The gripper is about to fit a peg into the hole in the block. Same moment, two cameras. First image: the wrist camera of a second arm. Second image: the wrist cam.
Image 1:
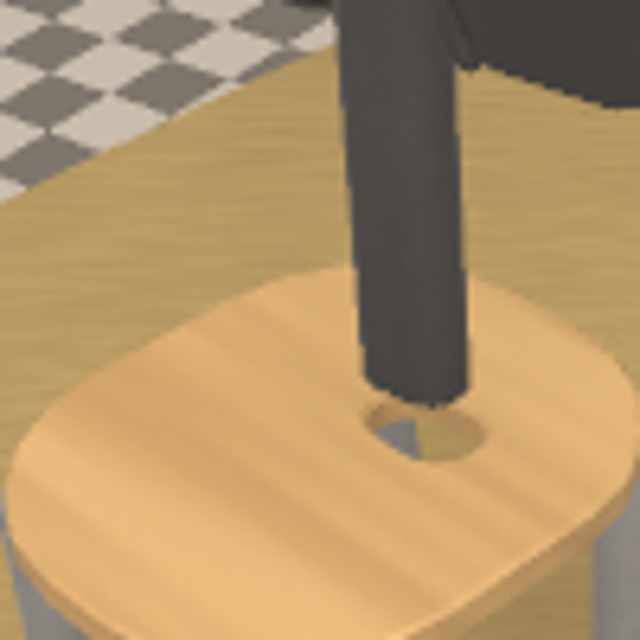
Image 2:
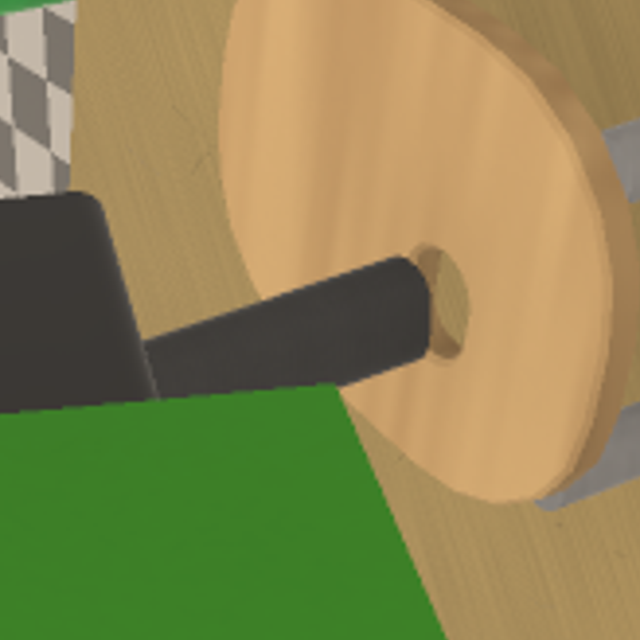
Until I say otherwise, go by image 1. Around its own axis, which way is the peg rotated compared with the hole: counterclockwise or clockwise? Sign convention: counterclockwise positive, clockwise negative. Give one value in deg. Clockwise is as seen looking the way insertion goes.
9

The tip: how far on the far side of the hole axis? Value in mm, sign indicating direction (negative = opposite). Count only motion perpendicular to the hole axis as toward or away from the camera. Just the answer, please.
1

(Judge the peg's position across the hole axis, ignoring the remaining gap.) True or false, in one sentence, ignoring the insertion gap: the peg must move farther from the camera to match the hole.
False, it must not move farther from the camera.
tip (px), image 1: (416, 379)
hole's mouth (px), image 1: (424, 422)
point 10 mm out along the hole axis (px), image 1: (417, 302)
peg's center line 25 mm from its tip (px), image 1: (395, 56)
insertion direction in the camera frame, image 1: [0.02, 0.78, 0.62]
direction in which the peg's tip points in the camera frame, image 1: [0.02, 0.78, 0.62]
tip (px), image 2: (408, 307)
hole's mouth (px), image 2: (434, 305)
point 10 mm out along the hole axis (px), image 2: (318, 345)
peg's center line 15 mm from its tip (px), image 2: (229, 369)
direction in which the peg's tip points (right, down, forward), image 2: [0.91, -0.27, 0.31]
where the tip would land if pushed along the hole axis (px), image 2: (440, 296)
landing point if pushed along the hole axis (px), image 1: (418, 412)
